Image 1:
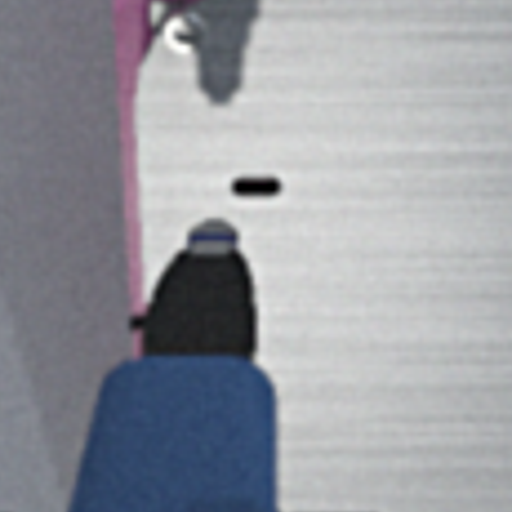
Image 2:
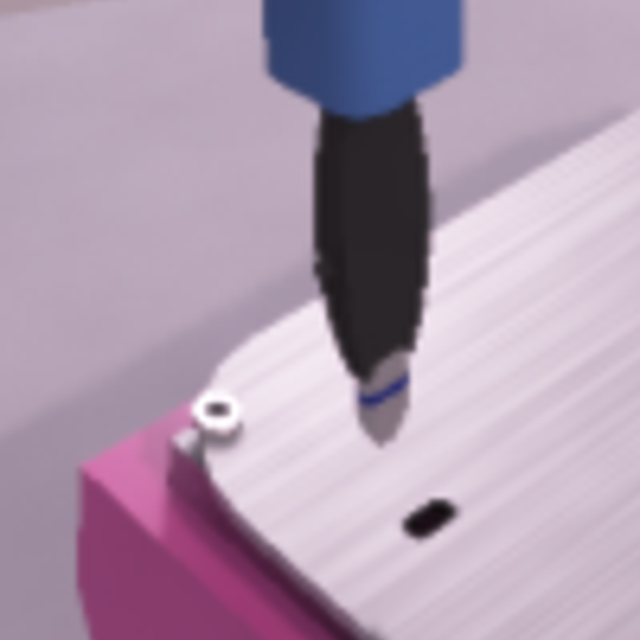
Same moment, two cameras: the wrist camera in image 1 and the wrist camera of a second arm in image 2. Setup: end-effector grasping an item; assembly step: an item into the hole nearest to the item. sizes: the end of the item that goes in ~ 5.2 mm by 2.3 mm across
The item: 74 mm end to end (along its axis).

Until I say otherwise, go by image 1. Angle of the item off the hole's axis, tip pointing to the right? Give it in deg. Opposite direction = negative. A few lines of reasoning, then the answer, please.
Tip at (215, 223)
30 mm back along its center line: (194, 384)
If it were straight, that would be at (201, 456)
The difference has a component of 8.8 px to the left
At about 12.79 px/mm, that's 8.8 / 12.79 = 0.7 mm
Its rear end leans asin(0.7 / 30) = 1° that way, so its tip points to the right
So: 1
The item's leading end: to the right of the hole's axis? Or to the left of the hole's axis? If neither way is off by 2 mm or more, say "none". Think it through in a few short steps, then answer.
Tip at (215, 223), hole at (256, 186)
Gap along the axis ≈ 10.5 mm
Pushed straight in, it lands at (218, 163)
Its miss has a component of 38.7 px to the left
Scale that way ≈ 9.24 px/mm
Offset = 38.7 / 9.24 = 4.2 mm
So: Left
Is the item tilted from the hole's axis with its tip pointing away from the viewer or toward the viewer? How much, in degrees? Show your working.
Tip at (215, 223)
30 mm back along its center line: (194, 384)
If it were straight, that would be at (201, 456)
The difference has a component of 64.5 px toward the viewer
At about 9.68 px/mm, that's 64.5 / 9.68 = 6.7 mm
Its rear end leans asin(6.7 / 30) = 13° that way, so its tip points away from the viewer
So: Away, 13 deg
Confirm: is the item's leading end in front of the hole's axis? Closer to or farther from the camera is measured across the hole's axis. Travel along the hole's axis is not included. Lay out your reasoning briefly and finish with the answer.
Image 1: tip at (215, 223), hole at (256, 186)
Image 2: tip at (385, 439), hole at (429, 518)
Let g be the gap along the axis, d the offset away from image 1's camera, and s the offset to the right in image 1
s ≈ -4.2 mm
In image 1 it looks 3.6 mm out along the axis: 0.58 g + 0.82 d + 0.02 s = 3.6
In image 2 it looks 5.7 mm out along the axis: 0.65 g - 0.48 d + 0.6 s = 5.7
Solving: g = 10.5 mm, d = -2.9 mm
So: Yes
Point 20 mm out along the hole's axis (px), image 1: (255, 311)
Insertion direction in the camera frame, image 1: [-0.01, -0.41, 0.91]
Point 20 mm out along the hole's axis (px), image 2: (461, 362)
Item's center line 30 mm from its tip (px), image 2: (368, 136)
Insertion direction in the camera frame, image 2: [-0.26, 0.77, 0.59]
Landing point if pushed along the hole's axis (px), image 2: (371, 519)
